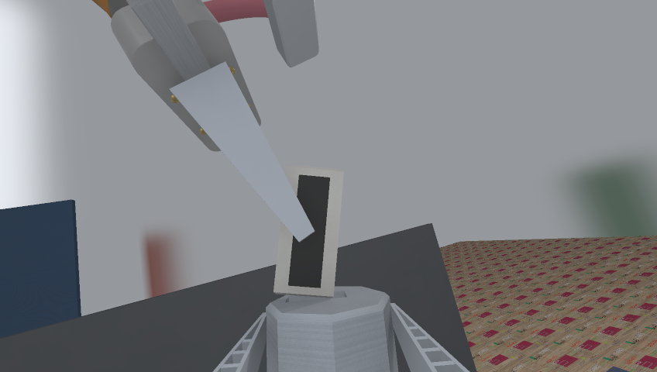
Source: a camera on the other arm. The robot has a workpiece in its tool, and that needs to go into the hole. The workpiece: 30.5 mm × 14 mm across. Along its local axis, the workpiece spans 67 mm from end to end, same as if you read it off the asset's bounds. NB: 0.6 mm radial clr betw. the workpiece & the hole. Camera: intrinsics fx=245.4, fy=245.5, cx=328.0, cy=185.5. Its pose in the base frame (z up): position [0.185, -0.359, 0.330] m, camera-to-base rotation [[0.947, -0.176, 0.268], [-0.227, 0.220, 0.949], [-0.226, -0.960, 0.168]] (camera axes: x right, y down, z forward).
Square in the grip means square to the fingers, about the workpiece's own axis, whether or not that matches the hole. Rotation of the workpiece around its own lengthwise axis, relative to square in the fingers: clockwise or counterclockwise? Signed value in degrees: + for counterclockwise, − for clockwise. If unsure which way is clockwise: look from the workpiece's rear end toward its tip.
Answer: 2
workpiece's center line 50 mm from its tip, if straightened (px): x=299, y=199
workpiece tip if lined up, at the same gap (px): x=316, y=290
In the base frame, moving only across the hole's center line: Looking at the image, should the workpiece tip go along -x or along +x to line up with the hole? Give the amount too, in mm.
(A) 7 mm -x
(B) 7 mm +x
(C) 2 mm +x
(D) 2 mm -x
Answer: B
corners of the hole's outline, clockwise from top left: x=288, y=295, x=344, y=290, x=347, y=296, x=285, y=302
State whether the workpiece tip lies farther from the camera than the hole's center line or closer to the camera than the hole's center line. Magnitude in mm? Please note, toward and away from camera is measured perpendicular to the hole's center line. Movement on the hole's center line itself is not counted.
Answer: Can't tell exactly from this view: probably between 4 mm closer and 7 mm farther. A closer look or another angle would help.
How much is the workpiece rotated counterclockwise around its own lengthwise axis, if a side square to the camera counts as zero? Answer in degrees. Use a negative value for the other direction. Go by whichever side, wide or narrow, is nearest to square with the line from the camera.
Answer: -1
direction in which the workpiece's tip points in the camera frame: [-0.09, 0.99, -0.08]
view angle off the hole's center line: 78°
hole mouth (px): x=316, y=296
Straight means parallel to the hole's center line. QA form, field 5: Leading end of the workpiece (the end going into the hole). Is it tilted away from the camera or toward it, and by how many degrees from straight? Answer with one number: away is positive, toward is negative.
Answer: 8°
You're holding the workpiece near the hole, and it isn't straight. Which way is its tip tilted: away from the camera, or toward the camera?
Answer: away
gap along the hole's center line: 3 mm
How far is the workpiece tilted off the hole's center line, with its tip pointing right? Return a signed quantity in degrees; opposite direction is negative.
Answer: -9
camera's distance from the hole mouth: 14.6 cm
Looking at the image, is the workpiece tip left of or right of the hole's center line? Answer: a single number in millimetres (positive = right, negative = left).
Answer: -6
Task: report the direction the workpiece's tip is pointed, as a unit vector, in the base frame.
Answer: [-0.28, 0.16, -0.95]
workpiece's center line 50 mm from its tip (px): x=312, y=198
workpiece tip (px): x=304, y=292
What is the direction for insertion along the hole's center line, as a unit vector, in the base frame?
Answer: [-0.16, 0.00, -0.99]
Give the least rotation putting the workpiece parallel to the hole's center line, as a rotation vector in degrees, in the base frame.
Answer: [-9, -7, 1]
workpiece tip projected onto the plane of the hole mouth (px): x=304, y=298
